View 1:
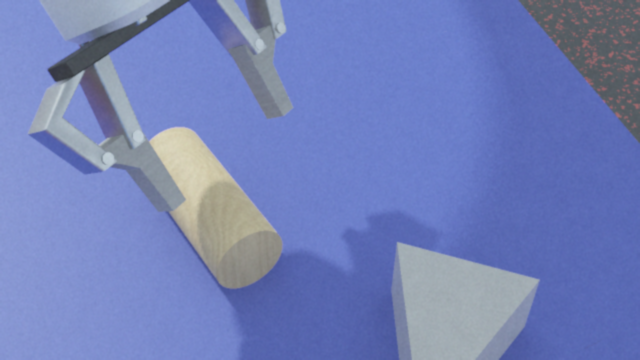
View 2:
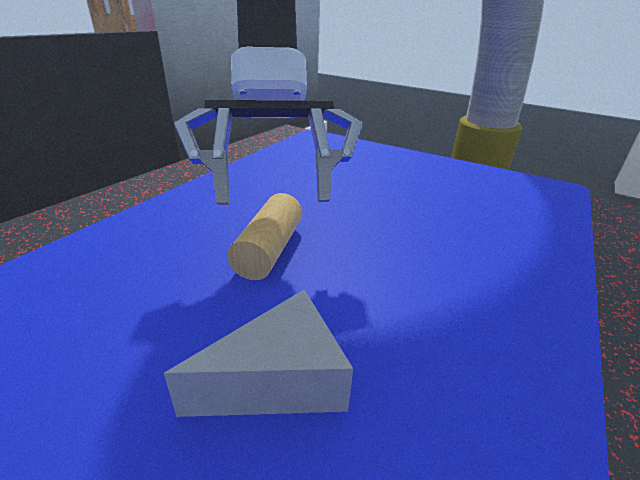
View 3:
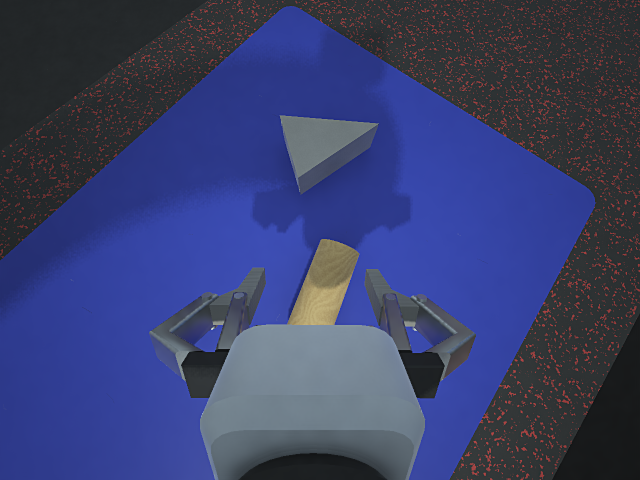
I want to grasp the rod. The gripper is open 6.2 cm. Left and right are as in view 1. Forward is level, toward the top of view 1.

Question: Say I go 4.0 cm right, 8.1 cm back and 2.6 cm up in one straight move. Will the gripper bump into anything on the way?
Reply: No.
